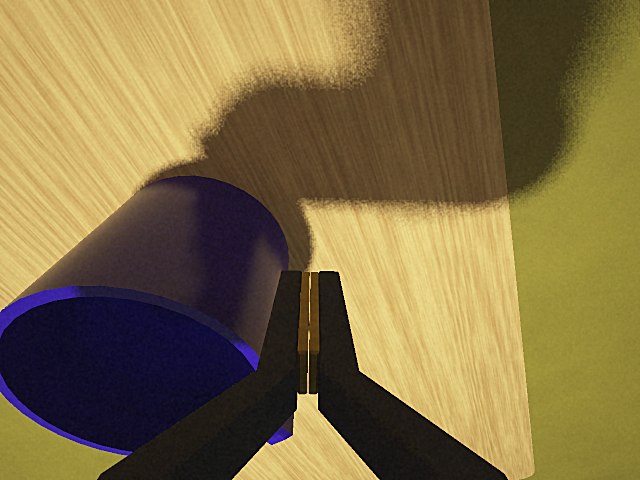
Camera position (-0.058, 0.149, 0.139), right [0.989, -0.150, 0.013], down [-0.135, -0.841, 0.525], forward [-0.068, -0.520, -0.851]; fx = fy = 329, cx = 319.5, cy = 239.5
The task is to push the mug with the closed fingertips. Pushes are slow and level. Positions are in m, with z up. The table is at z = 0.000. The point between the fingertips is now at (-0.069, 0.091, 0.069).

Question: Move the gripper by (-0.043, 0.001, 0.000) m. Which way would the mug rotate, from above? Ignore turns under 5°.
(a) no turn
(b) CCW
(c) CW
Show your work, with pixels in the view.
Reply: The push goes from (309, 291) to (159, 307).
In the view, it goes mostly left.
The center of mass is at (194, 303). Projected to the push's height, it's at (159, 383).
The push's line passes above the center of mass.
Pushing left, above the center of mass, turns it counterclockwise.
Answer: b
